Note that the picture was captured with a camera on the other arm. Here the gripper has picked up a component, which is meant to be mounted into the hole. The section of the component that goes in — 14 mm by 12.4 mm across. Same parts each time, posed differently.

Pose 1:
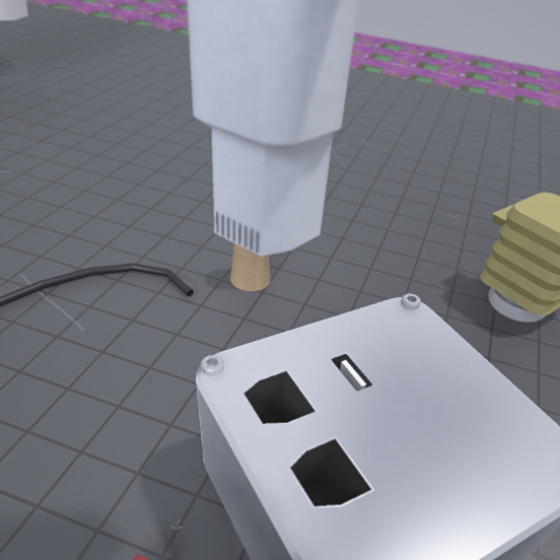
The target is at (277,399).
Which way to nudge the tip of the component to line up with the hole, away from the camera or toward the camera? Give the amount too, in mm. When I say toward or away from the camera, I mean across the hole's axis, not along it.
Away, 4.8 mm

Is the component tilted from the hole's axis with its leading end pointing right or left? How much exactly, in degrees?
0 degrees

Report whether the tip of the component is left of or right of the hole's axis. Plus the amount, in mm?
Left, 4.8 mm

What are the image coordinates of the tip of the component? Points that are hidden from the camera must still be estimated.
(263,232)

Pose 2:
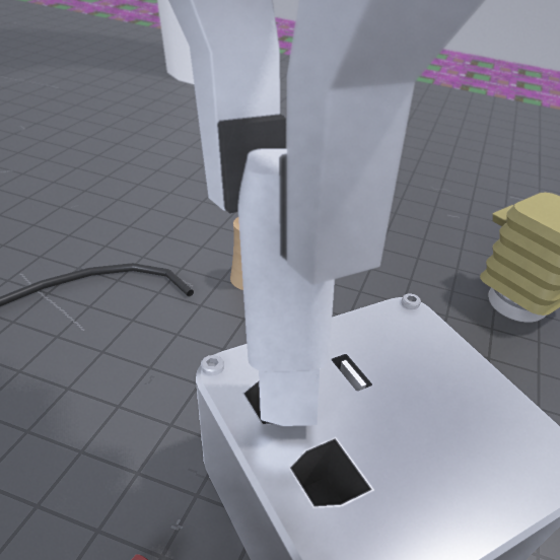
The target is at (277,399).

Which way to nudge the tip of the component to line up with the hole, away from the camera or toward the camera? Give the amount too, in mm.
Away, 3.8 mm

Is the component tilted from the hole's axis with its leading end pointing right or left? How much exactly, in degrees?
Right, 4 degrees

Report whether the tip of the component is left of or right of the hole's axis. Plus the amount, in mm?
Right, 2.6 mm

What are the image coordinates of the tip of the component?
(287,405)

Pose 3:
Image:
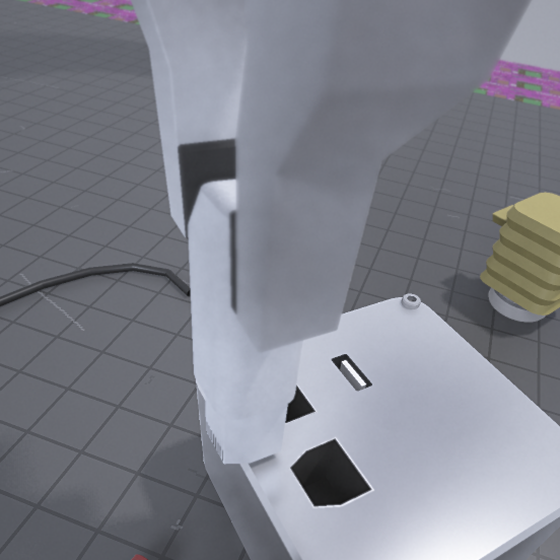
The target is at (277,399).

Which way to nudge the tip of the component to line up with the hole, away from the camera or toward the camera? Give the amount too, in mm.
Away, 13.2 mm

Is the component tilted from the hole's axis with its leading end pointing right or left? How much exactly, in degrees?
Left, 2 degrees

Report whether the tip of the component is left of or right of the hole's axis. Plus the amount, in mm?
Left, 7.9 mm

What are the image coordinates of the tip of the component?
(241,438)

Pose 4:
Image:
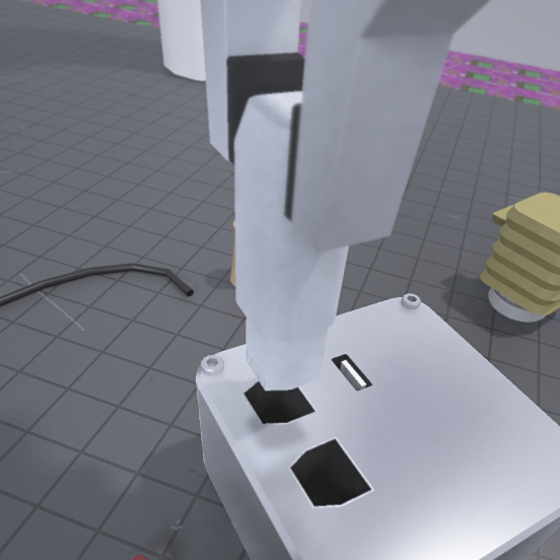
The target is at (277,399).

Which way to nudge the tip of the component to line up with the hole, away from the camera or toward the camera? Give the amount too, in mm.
0.0 mm

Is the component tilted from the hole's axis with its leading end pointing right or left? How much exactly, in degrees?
0 degrees

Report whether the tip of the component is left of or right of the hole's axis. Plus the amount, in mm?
0.0 mm

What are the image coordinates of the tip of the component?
(280,367)

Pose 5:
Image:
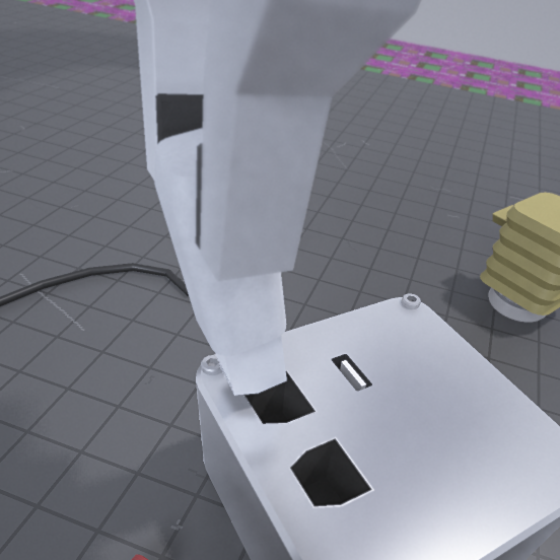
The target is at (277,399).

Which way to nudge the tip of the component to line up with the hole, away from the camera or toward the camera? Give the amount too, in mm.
Toward, 4.4 mm

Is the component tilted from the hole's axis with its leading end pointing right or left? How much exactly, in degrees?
Right, 8 degrees

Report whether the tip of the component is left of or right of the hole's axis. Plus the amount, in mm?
Left, 6.7 mm

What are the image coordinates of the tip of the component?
(251,371)

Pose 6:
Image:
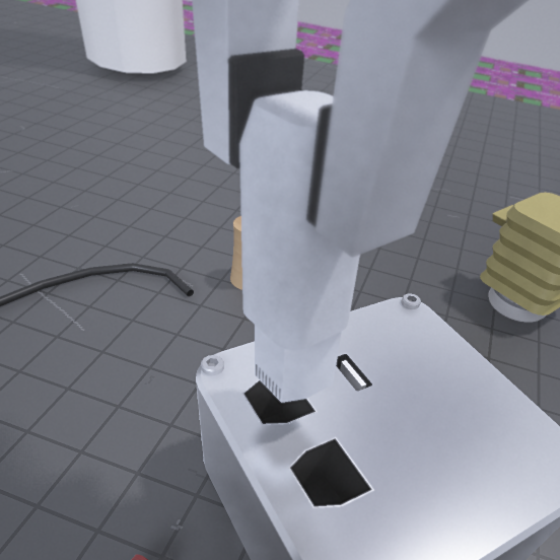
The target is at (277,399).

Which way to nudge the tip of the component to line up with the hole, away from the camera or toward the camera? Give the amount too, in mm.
Away, 3.7 mm

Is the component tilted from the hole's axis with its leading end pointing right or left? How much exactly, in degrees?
Right, 1 degree

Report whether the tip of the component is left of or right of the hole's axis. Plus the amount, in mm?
Right, 2.6 mm

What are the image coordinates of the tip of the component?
(290,377)
